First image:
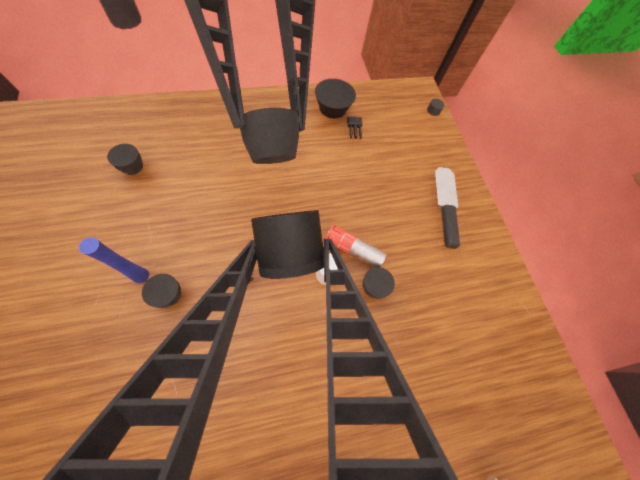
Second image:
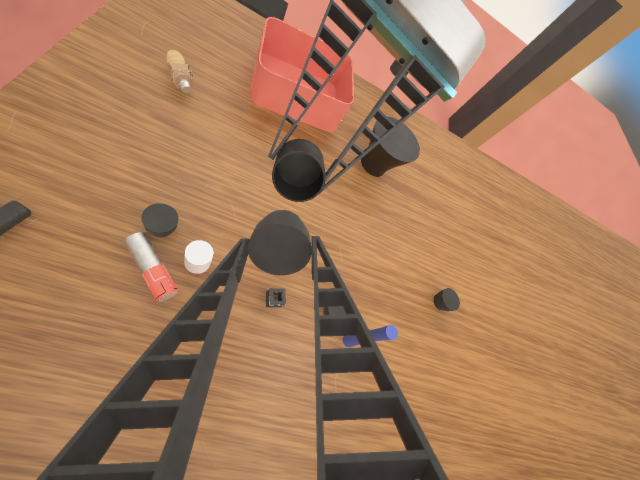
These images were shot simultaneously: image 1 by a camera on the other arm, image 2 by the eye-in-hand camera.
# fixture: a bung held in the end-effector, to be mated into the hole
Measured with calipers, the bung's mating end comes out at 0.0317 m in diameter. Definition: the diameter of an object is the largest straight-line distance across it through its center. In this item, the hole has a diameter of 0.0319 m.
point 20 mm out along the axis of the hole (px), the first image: (279, 174)
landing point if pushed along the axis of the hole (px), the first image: (281, 213)
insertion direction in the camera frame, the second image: [-0.03, -0.55, 0.83]
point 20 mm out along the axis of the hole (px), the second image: (297, 190)
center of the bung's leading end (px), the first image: (274, 160)

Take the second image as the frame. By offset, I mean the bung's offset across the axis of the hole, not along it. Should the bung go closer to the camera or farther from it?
Closer
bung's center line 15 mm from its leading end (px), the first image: (270, 133)

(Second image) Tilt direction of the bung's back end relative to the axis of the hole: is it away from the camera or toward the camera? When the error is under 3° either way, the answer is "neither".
neither

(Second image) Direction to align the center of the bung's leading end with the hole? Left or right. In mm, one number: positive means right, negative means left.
5.9
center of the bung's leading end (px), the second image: (283, 228)
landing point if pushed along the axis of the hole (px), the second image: (286, 204)
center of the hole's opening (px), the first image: (285, 214)
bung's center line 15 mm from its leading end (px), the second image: (281, 242)
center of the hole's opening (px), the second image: (298, 178)
